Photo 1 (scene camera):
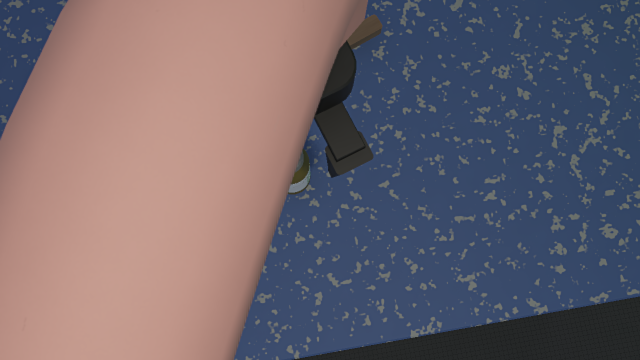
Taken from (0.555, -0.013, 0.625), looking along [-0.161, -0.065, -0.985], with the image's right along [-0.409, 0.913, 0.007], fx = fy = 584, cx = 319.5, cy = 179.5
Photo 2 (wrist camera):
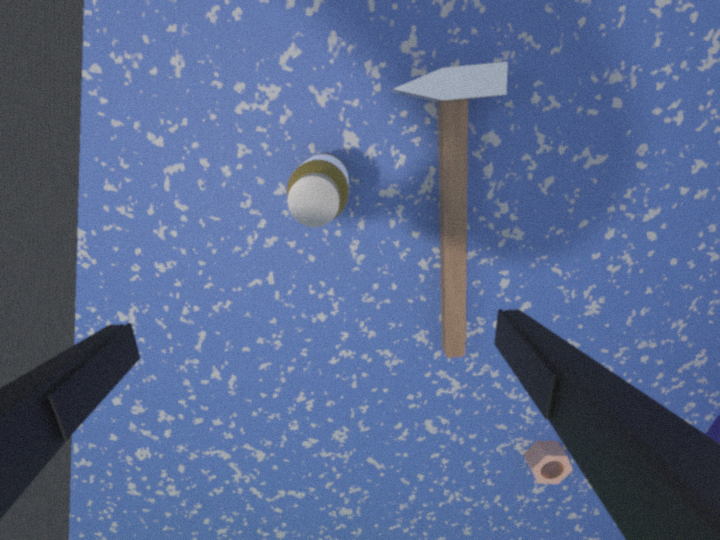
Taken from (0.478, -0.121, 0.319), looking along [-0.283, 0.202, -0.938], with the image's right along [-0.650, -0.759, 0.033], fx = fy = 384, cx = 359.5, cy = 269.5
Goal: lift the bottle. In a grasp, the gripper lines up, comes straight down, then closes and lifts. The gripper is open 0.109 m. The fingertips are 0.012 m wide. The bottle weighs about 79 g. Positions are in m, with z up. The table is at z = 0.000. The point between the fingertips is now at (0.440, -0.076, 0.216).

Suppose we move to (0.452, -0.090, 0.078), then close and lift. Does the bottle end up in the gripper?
Yes.

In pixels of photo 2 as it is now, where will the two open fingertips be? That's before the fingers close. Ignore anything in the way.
(248, 200) and (423, 195)
